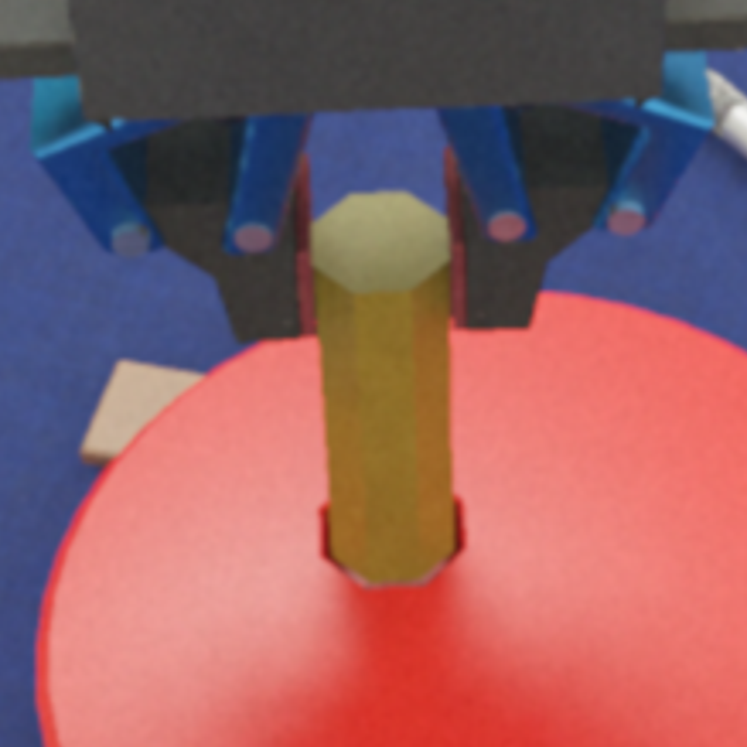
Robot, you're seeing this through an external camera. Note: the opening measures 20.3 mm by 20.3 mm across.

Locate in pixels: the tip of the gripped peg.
[392, 532]

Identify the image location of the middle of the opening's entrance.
[392, 528]

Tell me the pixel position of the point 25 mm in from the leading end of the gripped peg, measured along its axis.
[387, 422]

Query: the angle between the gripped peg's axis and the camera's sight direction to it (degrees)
37.6

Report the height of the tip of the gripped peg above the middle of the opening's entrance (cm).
0.02

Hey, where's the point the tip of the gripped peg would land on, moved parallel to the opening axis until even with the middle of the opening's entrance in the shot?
[392, 533]

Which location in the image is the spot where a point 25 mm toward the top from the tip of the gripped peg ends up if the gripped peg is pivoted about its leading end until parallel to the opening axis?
[387, 423]

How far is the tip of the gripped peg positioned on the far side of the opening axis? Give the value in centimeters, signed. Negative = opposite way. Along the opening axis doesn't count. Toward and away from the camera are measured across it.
-0.10

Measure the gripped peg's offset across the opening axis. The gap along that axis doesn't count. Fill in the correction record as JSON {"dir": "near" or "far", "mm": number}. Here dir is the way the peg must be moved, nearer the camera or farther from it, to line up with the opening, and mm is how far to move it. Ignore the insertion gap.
{"dir": "far", "mm": 1.0}
